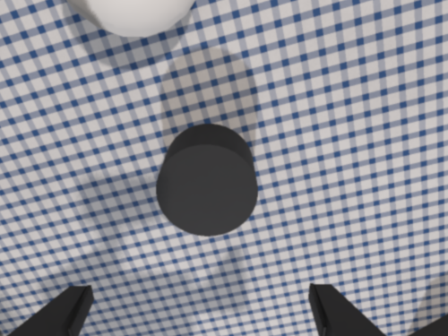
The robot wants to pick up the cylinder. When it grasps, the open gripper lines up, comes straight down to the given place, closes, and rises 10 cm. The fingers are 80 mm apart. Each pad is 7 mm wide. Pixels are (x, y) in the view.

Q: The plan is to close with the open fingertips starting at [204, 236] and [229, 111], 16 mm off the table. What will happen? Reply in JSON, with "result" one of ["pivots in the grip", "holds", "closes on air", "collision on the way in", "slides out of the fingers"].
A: {"result": "holds"}
